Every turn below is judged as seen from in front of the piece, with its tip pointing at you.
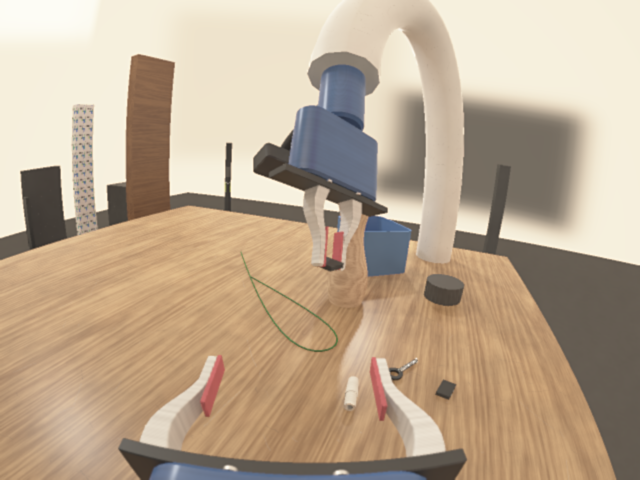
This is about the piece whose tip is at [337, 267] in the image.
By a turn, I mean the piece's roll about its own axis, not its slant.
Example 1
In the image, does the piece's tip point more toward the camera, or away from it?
Toward
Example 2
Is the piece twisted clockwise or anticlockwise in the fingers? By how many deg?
Anticlockwise, 19 deg
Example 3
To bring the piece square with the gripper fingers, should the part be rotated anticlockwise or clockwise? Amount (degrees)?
Clockwise, 19 deg
